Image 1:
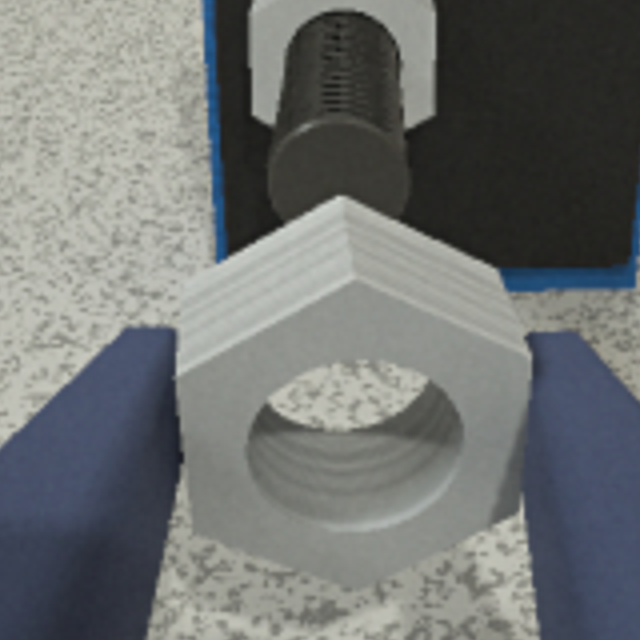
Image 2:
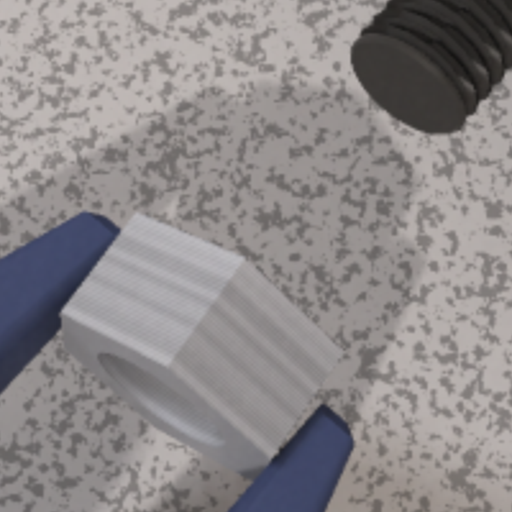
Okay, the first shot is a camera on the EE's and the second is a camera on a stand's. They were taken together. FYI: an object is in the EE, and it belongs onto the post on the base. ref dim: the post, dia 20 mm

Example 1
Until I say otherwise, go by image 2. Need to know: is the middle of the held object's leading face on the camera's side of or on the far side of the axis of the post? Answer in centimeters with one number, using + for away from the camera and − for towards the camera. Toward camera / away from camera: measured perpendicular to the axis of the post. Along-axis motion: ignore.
0.10

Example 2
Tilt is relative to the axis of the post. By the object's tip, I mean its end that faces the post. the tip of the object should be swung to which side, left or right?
right

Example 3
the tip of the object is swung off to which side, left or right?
left

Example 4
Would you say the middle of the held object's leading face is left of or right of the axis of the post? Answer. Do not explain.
Right
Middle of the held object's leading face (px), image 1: (342, 352)
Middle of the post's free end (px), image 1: (338, 184)
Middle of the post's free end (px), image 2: (403, 89)
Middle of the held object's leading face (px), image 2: (233, 299)
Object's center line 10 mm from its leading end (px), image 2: (191, 358)
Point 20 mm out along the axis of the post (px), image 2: (317, 189)
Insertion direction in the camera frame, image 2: [0.65, -0.71, 0.26]
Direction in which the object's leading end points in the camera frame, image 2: [0.58, -0.76, 0.28]
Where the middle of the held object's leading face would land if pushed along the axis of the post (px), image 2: (407, 96)
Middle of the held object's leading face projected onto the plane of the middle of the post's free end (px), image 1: (345, 192)
